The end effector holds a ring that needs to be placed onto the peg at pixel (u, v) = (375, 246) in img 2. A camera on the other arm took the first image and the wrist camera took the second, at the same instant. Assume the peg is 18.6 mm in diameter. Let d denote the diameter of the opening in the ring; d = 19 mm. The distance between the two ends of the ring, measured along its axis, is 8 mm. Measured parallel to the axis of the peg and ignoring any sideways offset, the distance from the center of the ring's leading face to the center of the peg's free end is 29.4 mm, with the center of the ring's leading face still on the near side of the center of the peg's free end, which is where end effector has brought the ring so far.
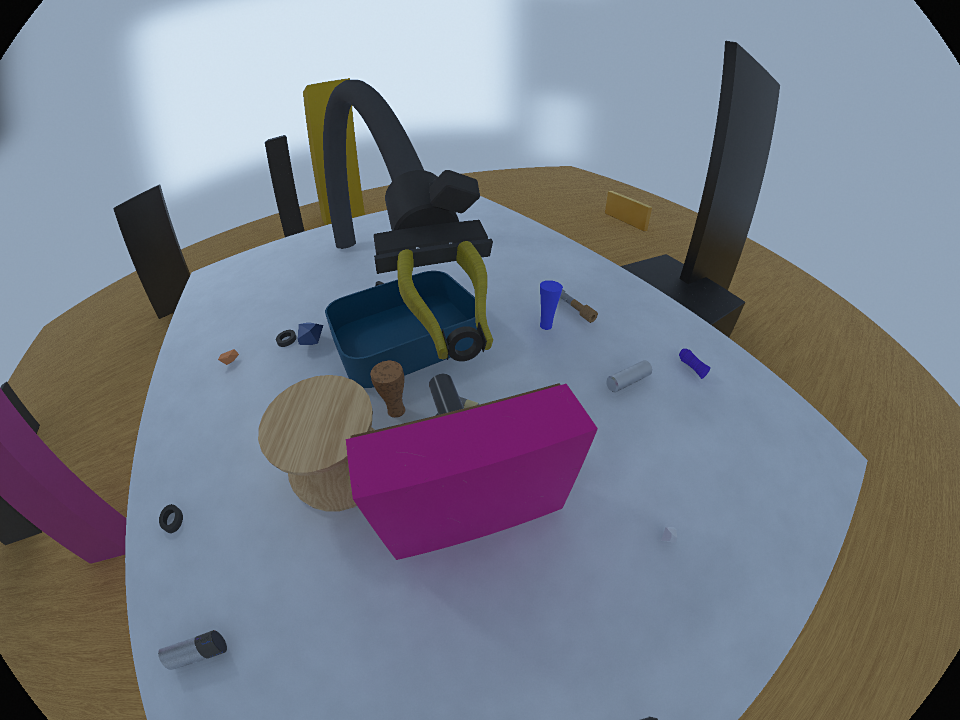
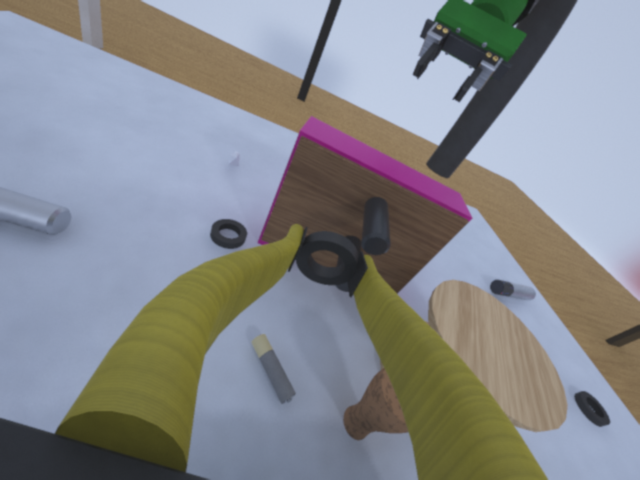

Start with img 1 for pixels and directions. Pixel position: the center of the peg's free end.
(439, 381)
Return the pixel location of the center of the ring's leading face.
(465, 346)
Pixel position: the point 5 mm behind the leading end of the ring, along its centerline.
(463, 343)
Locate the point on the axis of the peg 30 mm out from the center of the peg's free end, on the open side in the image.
(431, 356)
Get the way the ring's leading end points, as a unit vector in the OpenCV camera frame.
[0.31, 0.59, -0.74]
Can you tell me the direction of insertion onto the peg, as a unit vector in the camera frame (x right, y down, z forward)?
[0.32, 0.62, -0.71]
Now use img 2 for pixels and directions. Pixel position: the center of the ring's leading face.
(328, 254)
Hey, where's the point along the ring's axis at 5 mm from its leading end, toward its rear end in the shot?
(326, 260)
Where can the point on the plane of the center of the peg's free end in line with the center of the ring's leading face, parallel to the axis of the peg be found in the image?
(335, 223)
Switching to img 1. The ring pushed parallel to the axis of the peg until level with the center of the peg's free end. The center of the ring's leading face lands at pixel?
(476, 369)
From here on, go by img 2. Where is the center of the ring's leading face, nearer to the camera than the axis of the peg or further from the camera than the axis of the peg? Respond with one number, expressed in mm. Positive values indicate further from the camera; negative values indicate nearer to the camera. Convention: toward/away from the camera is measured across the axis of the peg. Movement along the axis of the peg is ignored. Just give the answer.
-15
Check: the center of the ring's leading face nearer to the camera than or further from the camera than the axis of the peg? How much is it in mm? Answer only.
15 mm nearer
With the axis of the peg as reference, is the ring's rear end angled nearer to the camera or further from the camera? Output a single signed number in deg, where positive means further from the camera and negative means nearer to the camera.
+2
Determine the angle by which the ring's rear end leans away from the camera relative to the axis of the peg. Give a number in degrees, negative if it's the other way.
+2
